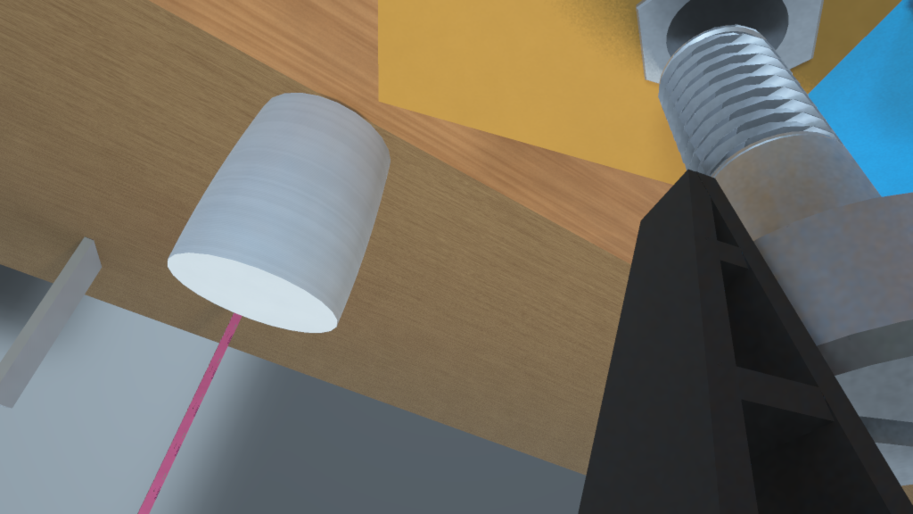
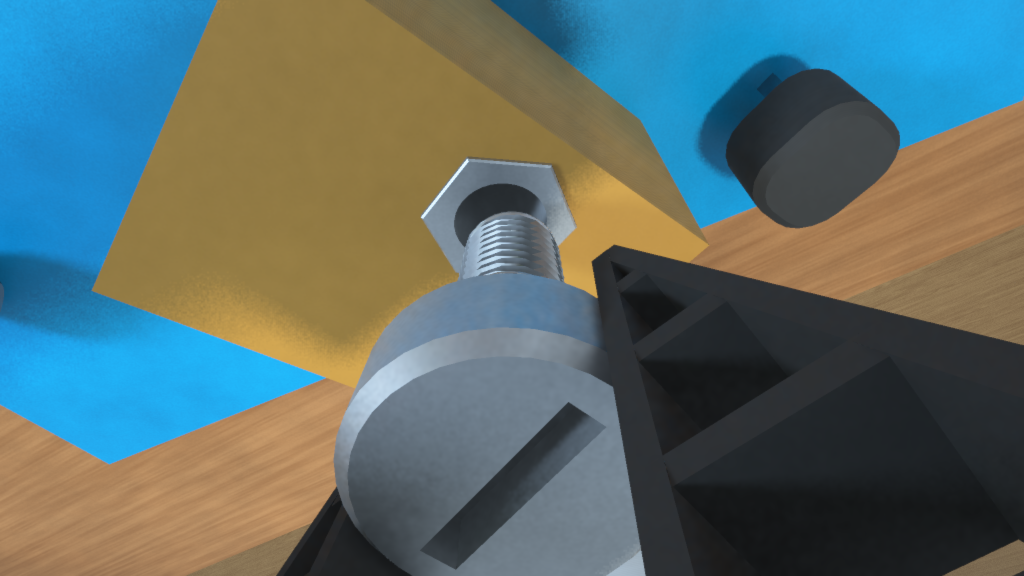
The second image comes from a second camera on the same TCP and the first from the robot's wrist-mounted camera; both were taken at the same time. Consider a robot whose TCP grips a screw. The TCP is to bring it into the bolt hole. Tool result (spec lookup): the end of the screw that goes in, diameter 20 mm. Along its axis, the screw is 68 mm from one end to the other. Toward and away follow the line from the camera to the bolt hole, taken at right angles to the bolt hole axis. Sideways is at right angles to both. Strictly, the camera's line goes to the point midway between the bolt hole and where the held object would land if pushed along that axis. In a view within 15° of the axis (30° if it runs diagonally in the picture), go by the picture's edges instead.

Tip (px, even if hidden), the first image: (712, 75)
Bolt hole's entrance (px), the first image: (724, 34)
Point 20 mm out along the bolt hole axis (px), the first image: (723, 112)
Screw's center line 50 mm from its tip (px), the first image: (829, 292)
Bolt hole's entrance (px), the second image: (500, 223)
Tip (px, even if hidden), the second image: (512, 254)
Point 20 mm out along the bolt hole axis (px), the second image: (508, 283)
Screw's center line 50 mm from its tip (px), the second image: (509, 394)
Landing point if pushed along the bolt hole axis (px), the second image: (508, 231)
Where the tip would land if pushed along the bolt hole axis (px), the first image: (713, 44)
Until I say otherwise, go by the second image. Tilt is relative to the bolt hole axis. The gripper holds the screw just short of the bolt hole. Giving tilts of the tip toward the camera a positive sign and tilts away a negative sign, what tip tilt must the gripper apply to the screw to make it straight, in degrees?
+17°
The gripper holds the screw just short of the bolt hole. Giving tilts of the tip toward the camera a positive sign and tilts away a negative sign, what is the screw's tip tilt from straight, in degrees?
-17°
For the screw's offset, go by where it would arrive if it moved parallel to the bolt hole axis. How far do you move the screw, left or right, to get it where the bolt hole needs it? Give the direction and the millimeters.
1.5 mm left
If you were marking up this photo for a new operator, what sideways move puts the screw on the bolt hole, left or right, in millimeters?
Left, 1.5 mm
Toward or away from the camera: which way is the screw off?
Away from the camera
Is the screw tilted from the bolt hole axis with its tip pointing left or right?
Right
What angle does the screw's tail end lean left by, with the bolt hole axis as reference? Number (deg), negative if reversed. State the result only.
4
